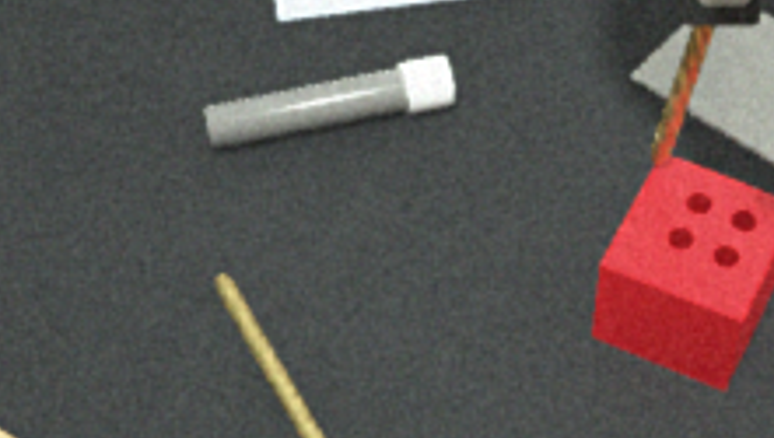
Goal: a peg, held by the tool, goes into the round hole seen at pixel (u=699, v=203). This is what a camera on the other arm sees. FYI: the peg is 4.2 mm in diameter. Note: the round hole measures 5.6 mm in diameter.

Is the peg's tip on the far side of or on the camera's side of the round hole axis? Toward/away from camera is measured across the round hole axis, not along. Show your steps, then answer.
Tip at x=657, y=159, round hole at x=699, y=203
Gap along the axis ≈ 3.7 mm
Pushed straight in, it lands at x=656, y=170
Its miss has a component of 25.7 px away from the camera
Scale that way ≈ 3.88 px/mm
Offset = 25.7 / 3.88 = 6.6 mm
So: Far side
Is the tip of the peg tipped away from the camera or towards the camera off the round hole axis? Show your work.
Tip at x=657, y=159
30 mm back along its center line: x=694, y=54
If it were straight, that would be at x=671, y=59
The difference has a component of 9.0 px away from the camera
At about 3.89 px/mm, that's 9.0 / 3.89 = 2.3 mm
Its rear end leans asin(2.3 / 30) = 4° that way, so its tip points towards the camera
So: Towards
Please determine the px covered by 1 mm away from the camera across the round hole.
3.9
